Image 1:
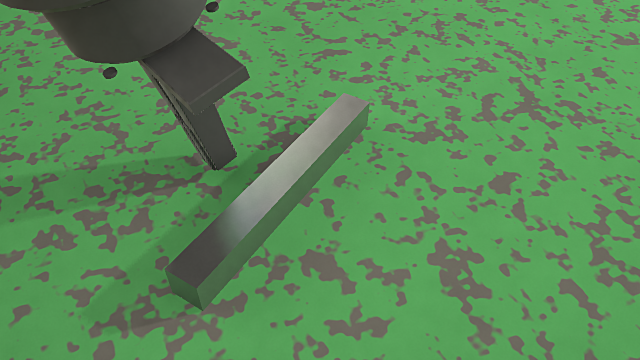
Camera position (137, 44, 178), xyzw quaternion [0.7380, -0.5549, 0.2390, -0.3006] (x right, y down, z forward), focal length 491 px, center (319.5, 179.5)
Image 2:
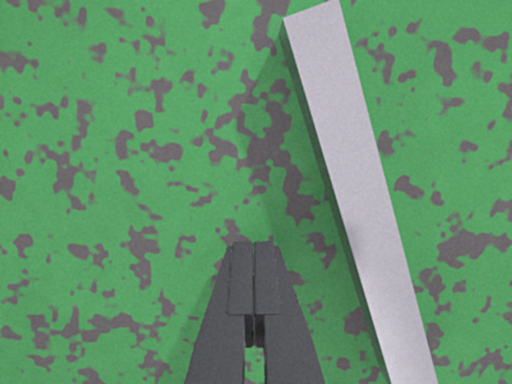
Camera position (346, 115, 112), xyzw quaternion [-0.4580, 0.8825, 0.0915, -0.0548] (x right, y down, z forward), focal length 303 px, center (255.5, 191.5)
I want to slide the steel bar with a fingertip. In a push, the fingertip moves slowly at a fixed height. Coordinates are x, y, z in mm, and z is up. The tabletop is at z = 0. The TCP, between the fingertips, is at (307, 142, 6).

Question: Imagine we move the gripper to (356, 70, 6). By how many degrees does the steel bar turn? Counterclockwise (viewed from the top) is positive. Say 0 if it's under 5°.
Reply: -18

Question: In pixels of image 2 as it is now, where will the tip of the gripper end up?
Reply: (349, 17)

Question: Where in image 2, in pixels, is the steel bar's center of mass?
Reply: (363, 223)

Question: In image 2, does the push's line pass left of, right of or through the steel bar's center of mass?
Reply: Left of it

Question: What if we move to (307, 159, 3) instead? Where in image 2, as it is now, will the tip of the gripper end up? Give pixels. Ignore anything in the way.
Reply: (217, 277)

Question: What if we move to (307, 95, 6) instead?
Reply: (361, 185)

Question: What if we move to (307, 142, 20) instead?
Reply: (253, 275)

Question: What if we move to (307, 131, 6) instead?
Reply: (279, 239)

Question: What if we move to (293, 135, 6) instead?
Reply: (289, 274)
